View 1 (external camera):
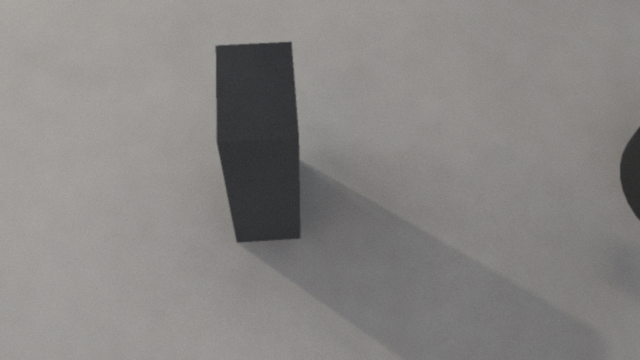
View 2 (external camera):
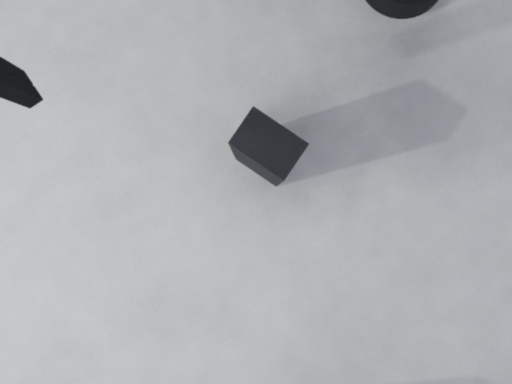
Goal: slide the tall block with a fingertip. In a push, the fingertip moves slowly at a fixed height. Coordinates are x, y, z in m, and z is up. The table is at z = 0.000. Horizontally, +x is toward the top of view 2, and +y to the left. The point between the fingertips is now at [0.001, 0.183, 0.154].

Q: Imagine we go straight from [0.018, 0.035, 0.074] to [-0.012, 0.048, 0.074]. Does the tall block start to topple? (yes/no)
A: yes
